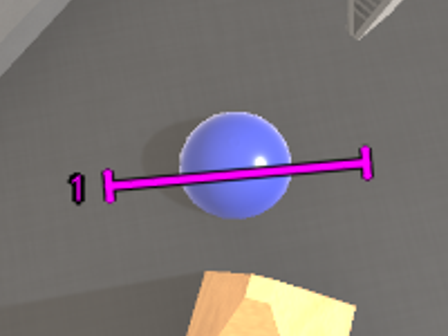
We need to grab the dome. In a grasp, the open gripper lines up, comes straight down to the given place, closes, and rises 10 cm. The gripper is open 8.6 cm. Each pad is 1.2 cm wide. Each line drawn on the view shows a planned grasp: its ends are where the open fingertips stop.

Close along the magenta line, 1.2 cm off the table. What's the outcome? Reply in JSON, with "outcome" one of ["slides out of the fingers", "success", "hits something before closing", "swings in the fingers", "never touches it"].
{"outcome": "slides out of the fingers"}
